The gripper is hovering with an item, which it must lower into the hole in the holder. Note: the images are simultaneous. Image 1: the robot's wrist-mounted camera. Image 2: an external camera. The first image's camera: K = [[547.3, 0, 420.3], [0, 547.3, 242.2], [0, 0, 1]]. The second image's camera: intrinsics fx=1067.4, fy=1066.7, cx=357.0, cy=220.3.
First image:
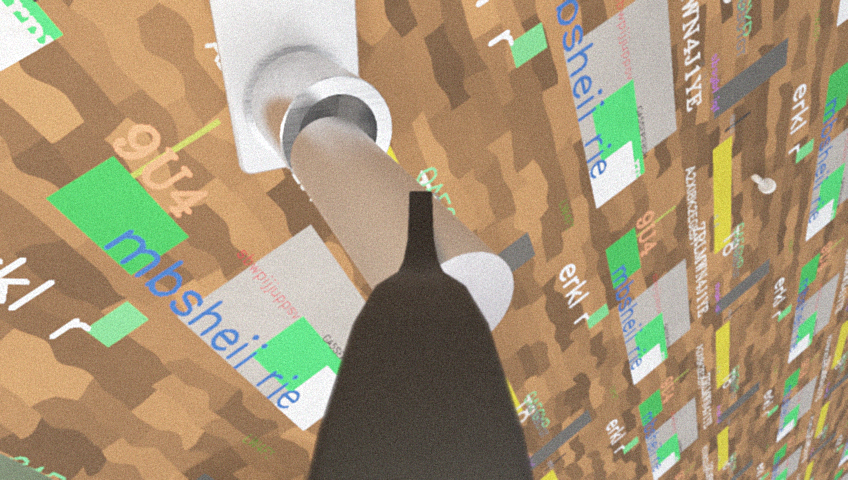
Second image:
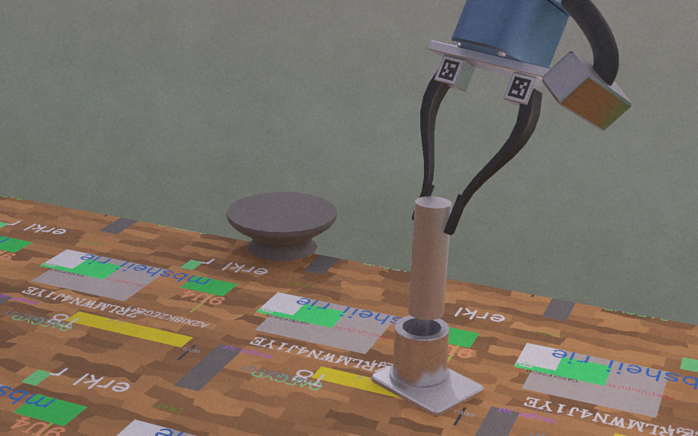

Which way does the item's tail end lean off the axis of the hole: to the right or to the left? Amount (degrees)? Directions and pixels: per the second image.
1° right
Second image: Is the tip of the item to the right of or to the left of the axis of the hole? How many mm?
2.0 mm right
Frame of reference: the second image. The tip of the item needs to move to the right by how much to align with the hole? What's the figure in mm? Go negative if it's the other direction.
-2.0
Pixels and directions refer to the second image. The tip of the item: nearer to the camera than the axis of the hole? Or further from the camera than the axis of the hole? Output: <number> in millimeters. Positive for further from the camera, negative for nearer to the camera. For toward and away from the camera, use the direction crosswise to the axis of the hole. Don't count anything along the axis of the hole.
5.8
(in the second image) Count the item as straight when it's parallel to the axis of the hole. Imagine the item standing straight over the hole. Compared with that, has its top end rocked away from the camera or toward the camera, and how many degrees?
Away from the camera, 2 degrees.
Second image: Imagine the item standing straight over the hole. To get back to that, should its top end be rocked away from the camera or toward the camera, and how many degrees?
Toward the camera, 2 degrees.
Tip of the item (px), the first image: [330, 155]
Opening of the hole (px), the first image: [339, 135]
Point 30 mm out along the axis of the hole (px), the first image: [384, 174]
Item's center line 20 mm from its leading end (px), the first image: [355, 185]
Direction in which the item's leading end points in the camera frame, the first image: [-0.44, -0.48, 0.76]
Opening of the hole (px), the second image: [421, 326]
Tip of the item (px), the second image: [425, 312]
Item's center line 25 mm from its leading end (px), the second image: [428, 275]
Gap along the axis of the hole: 7.0 mm
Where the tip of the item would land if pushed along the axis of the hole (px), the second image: [425, 322]
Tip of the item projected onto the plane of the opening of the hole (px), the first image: [321, 147]
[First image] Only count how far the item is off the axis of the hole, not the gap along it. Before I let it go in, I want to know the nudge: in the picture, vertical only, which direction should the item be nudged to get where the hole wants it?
Up
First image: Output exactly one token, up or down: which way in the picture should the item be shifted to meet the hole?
up
